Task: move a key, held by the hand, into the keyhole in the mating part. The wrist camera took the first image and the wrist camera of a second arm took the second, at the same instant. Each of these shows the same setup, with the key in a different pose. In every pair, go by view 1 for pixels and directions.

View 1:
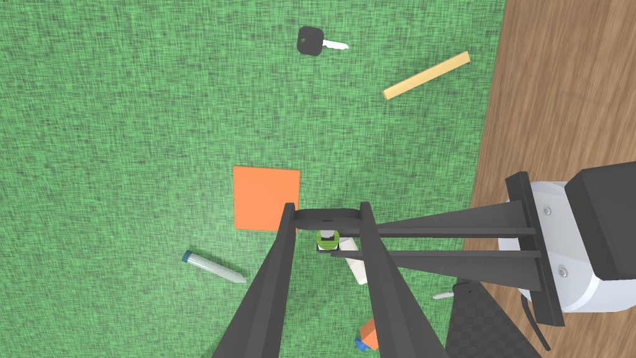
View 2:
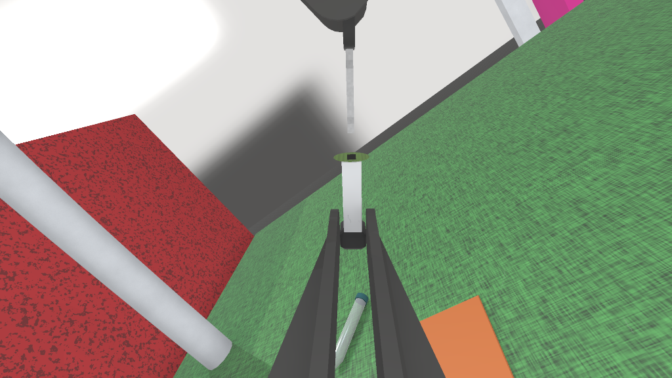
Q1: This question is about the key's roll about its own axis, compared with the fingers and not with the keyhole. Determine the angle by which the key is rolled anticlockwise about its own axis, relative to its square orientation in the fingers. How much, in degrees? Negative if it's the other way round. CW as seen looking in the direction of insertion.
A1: 0

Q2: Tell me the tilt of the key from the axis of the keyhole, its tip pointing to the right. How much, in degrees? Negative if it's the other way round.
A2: 0

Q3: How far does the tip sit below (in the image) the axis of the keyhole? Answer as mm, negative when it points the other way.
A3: 0.0

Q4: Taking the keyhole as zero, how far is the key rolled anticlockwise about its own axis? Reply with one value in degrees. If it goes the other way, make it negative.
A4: 0

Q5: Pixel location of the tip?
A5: [327, 235]

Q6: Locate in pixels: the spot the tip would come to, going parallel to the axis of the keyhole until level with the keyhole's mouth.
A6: [327, 237]

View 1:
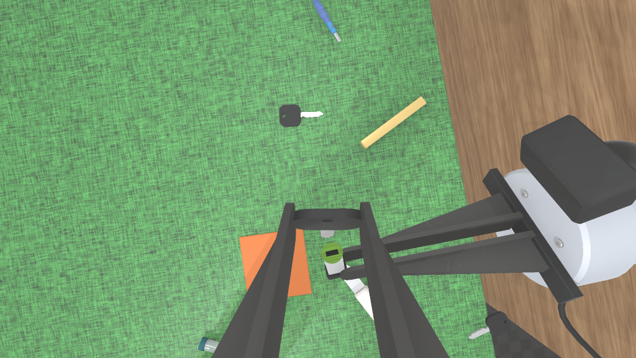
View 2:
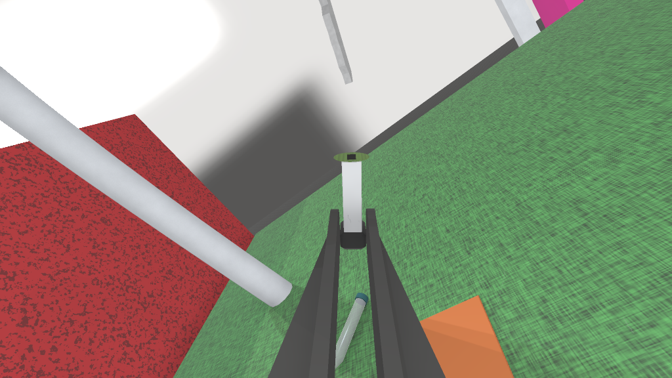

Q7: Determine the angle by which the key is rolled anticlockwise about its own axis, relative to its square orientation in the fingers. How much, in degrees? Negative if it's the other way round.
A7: 0

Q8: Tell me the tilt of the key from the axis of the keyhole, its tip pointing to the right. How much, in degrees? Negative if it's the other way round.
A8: -2

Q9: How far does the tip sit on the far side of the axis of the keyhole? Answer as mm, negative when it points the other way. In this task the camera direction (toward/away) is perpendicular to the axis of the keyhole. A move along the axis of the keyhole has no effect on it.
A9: -0.3

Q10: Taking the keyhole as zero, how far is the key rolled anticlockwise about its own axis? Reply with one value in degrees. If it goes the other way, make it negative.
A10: -12

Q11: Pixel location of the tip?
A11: [327, 235]

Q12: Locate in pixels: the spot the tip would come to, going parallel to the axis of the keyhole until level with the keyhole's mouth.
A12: [332, 253]

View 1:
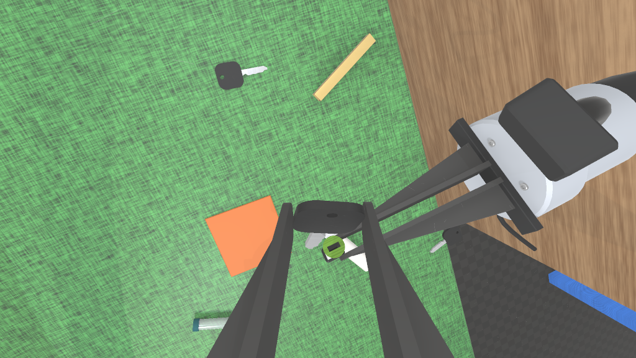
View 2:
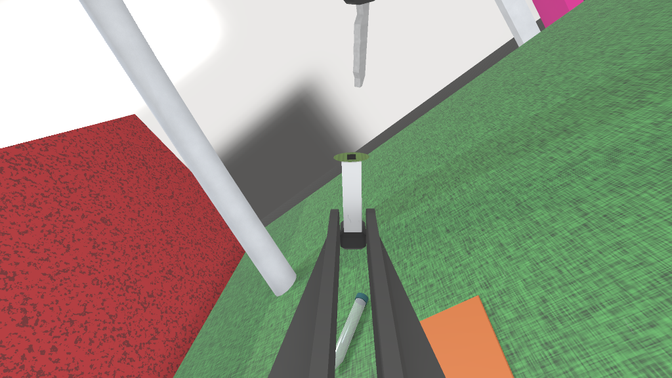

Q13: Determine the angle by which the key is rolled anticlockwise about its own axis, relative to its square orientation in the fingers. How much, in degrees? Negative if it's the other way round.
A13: 1

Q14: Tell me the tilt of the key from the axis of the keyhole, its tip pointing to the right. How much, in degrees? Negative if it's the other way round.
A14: -13

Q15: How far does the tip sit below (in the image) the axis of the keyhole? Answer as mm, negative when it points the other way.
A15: 2.3

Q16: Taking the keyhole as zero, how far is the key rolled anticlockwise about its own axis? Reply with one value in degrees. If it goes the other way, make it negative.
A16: -25

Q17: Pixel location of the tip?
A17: [310, 246]

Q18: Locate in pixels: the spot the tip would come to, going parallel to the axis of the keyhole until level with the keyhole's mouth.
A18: [312, 251]

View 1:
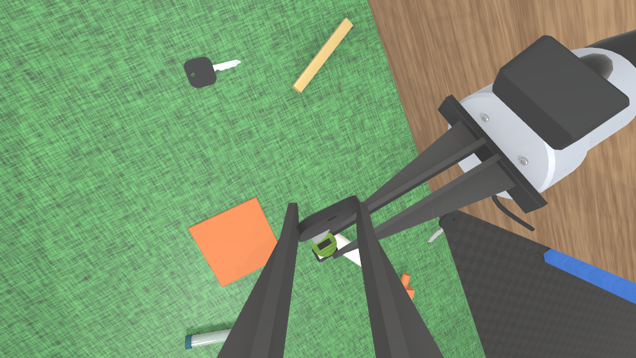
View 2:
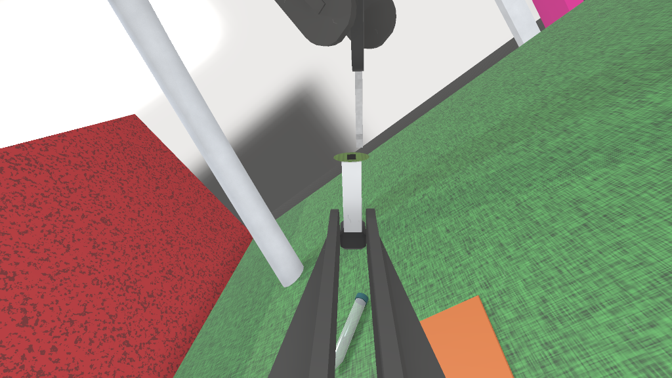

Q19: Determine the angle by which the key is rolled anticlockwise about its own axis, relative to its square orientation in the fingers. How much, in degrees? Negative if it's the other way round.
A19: 28

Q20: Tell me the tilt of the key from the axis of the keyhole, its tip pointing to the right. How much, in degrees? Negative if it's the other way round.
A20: -7

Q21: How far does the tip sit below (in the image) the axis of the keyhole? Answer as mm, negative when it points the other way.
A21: -1.6

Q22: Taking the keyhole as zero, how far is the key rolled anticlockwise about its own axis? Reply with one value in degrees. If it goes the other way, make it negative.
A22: -3

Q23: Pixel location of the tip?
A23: [318, 240]

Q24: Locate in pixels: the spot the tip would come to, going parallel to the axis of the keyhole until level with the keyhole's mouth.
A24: [318, 240]
